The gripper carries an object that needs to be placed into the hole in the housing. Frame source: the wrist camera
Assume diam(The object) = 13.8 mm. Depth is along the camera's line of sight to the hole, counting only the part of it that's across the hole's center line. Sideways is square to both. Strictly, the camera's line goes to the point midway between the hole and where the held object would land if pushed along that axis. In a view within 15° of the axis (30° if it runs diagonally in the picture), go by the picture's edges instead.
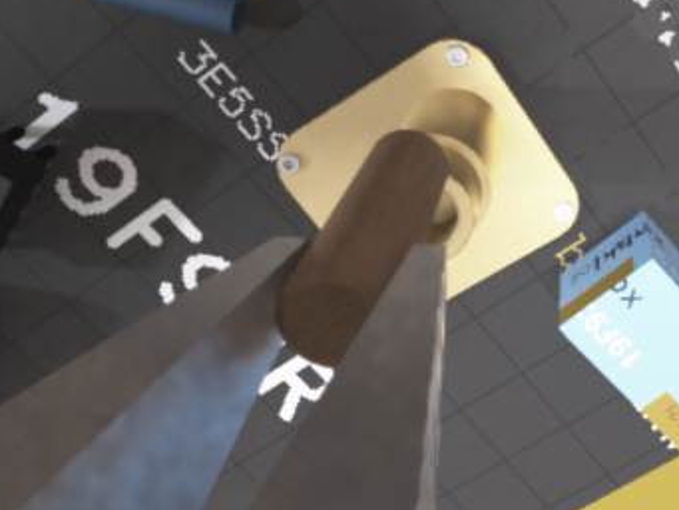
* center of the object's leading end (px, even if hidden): (410, 164)
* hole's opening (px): (420, 217)
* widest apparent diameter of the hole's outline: 74 px
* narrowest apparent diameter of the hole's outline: 66 px
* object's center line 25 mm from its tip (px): (381, 224)
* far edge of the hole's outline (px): (406, 247)
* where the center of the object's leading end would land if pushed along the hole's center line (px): (419, 147)

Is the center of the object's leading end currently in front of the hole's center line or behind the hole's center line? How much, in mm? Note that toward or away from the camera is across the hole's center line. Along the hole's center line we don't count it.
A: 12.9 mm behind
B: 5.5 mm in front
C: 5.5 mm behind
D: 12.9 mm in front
D

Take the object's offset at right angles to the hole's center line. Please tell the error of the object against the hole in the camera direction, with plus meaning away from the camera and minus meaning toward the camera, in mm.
-12.9 mm

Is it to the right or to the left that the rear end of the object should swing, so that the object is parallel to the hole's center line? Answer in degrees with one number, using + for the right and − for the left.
-1
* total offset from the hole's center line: 14.1 mm
